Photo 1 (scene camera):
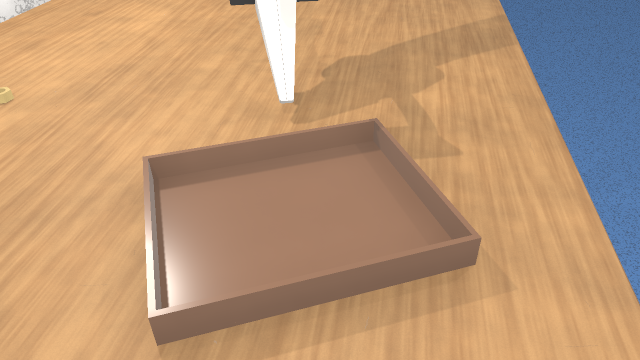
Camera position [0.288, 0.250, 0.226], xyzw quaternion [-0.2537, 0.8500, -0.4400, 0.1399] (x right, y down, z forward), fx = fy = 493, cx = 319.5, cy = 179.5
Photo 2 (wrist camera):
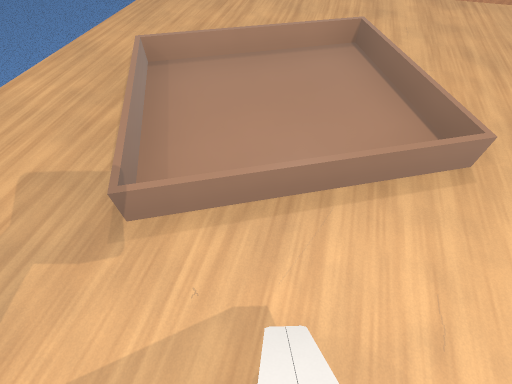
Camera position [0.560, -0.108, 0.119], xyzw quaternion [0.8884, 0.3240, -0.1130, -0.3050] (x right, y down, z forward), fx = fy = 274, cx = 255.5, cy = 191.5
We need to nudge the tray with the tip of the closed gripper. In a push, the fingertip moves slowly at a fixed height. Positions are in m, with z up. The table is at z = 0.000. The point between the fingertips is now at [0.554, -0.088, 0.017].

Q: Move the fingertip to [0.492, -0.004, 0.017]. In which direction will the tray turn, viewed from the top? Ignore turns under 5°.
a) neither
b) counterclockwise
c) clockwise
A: a

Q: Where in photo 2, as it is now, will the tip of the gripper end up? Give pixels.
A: [283, 130]

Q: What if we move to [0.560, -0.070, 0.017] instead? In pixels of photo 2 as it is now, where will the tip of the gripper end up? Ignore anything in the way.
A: [326, 304]

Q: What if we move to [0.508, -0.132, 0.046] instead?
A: [32, 325]
